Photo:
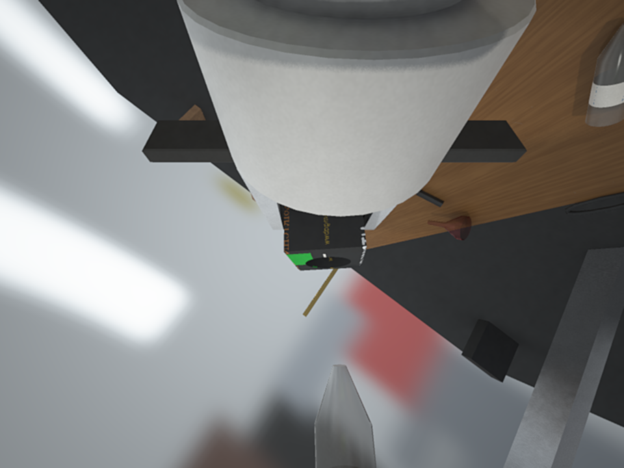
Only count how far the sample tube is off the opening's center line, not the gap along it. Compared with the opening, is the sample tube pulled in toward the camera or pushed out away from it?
Pulled in

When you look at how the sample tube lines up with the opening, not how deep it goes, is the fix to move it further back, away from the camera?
Yes

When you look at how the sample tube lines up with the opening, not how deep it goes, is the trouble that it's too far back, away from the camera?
No

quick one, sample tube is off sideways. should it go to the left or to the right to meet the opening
to the left

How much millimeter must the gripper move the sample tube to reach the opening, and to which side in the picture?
2.4 mm to the left
